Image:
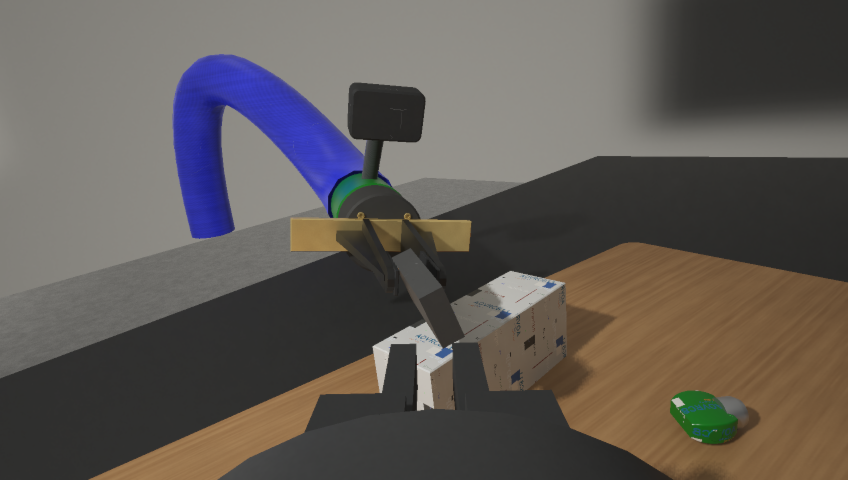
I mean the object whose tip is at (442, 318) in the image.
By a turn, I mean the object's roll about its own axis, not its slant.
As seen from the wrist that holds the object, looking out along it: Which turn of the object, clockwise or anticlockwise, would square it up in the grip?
Anticlockwise

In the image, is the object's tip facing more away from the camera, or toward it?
Toward
